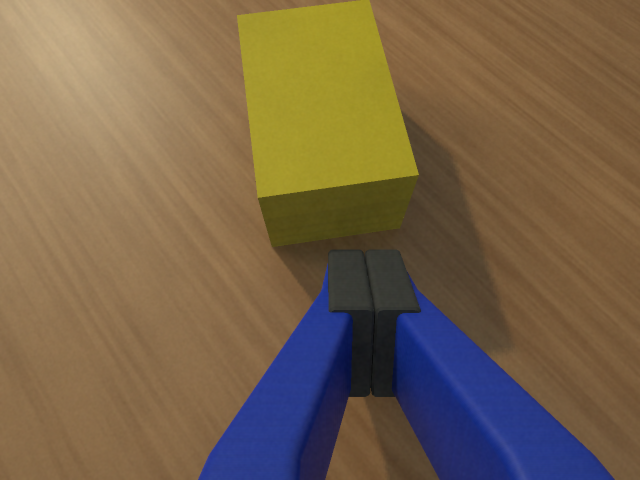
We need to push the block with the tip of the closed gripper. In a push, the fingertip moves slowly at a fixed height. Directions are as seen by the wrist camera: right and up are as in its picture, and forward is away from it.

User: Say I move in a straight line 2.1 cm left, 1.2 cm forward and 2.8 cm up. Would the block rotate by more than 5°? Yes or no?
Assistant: Yes
